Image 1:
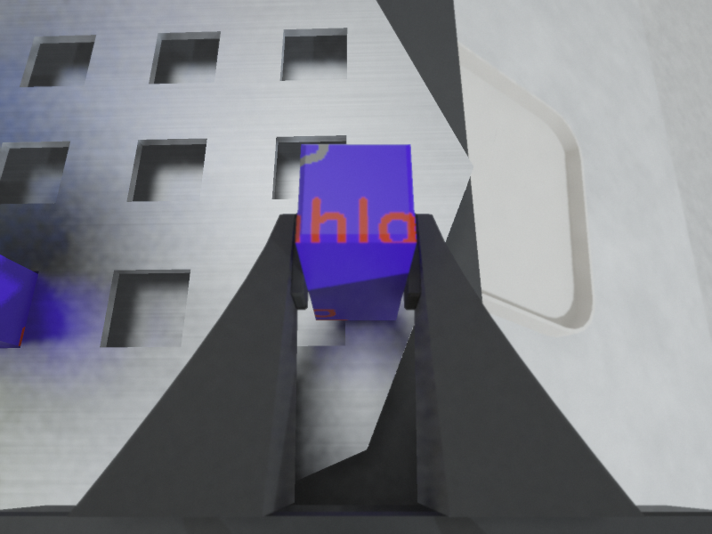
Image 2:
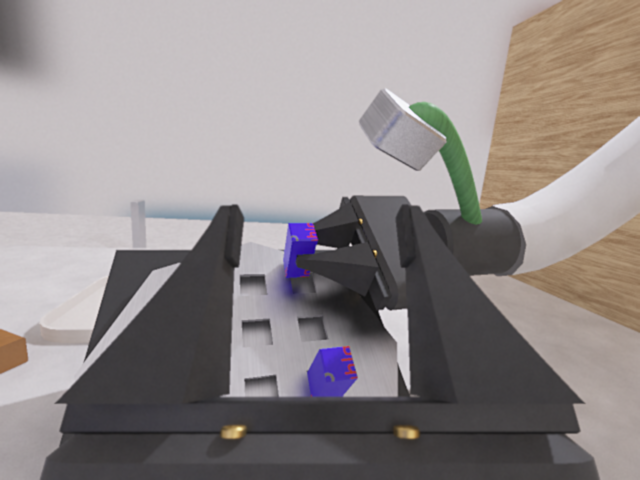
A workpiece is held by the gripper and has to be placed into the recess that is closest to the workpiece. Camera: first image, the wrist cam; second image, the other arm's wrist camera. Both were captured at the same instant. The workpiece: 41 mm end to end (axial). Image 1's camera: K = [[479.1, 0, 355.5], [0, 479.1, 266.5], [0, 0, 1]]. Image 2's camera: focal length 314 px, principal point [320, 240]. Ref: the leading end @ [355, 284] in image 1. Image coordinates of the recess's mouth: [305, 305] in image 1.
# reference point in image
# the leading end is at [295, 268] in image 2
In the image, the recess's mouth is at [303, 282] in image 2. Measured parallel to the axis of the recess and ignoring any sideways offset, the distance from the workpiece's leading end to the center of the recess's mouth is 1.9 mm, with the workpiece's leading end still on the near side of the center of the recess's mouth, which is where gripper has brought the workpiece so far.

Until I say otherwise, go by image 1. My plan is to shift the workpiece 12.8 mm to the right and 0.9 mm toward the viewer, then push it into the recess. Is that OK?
Not yet. That move goes the wrong way. Tilt the workpiece's tail end 3° to the left and 3° toward the viewer, pivoting on its leading end. Shift the workpiece 12.8 mm to the left and 0.9 mm toward the viewer. Then push it straight in.
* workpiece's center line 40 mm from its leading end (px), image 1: [355, 192]
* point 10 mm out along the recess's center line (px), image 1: [298, 293]
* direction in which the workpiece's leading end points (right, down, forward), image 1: [0.00, 0.40, 0.92]
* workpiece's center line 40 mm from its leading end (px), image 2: [302, 232]
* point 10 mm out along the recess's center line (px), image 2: [305, 274]
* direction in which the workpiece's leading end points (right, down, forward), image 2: [-0.17, 0.71, 0.69]
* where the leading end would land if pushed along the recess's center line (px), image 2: [295, 270]
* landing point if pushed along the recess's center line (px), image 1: [356, 287]
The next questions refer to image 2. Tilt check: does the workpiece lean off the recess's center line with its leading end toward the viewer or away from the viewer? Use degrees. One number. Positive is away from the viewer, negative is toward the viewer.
-1
